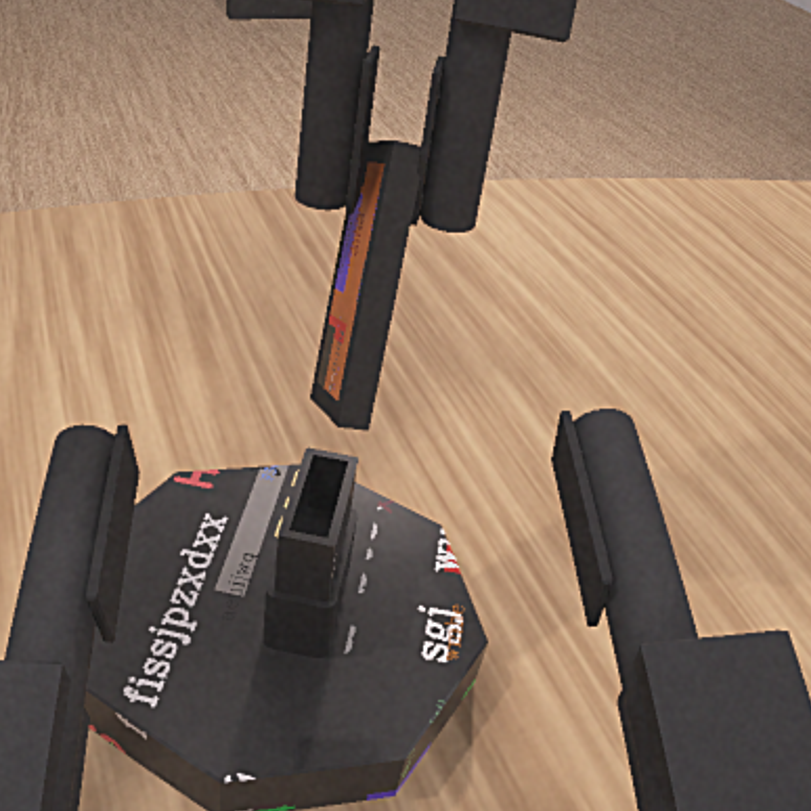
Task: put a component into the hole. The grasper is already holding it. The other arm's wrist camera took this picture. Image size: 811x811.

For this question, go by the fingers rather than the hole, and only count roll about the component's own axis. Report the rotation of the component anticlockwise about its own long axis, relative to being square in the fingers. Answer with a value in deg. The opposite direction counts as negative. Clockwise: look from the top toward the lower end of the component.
22

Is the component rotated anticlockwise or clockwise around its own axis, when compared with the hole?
anticlockwise

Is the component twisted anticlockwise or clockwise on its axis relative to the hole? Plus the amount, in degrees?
anticlockwise, 22°

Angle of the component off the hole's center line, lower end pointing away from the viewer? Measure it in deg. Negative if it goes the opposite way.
-26

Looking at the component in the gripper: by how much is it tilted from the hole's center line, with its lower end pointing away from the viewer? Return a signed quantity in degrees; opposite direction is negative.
-26

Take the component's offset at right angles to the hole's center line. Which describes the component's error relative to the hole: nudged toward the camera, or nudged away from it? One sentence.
It's nudged away from the camera.

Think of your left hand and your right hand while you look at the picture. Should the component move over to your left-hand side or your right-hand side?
It should move over to the left-hand side.

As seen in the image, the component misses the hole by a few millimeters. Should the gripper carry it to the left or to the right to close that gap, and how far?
To the left, 1.9 mm

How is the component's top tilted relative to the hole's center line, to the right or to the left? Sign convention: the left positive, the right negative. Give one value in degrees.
-4

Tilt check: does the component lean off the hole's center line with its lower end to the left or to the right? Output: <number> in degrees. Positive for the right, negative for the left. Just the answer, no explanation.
-4
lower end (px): (337, 413)
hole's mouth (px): (320, 494)
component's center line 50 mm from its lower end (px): (380, 198)
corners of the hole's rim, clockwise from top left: (313, 454), (348, 461), (327, 538), (289, 530)
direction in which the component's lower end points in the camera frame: [-0.19, 0.96, 0.22]
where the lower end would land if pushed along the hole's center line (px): (328, 492)
